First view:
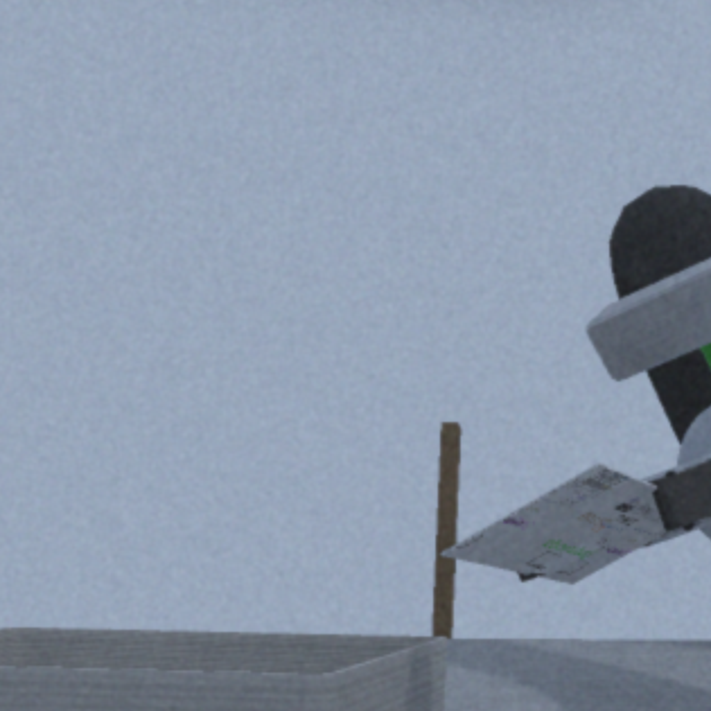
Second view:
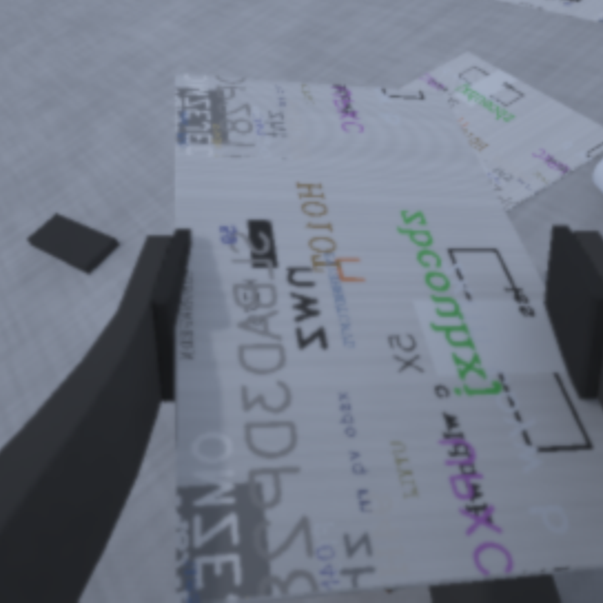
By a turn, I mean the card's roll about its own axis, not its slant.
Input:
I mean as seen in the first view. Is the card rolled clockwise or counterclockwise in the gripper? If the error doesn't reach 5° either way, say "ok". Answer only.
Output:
Counterclockwise
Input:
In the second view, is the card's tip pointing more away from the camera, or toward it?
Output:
Away
